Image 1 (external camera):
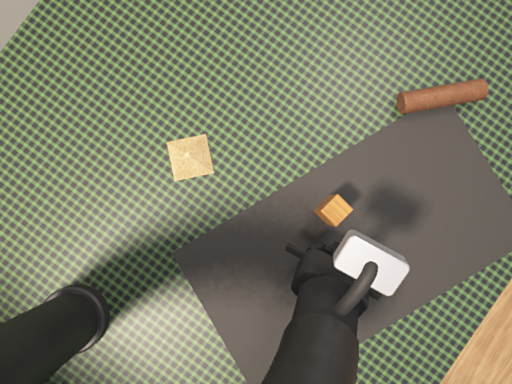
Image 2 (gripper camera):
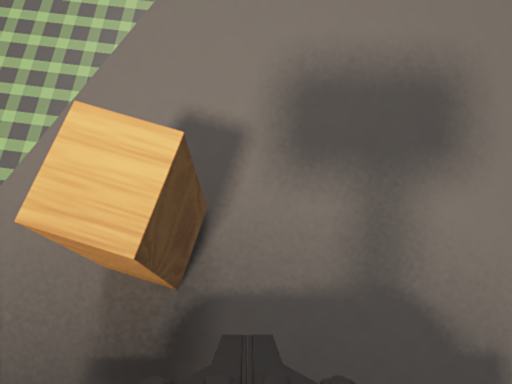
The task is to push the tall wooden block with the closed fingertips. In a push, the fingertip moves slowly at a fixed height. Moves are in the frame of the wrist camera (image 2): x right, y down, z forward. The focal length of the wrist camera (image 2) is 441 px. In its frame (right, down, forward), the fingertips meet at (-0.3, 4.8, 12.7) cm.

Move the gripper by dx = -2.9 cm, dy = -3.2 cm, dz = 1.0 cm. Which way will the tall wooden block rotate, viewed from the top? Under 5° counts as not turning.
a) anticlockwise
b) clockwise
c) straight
b

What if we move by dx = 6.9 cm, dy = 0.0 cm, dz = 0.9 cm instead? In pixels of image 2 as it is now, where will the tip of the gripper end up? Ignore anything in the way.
(469, 345)

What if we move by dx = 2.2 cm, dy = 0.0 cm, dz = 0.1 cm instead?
(323, 356)

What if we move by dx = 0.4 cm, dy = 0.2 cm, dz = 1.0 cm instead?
(261, 351)
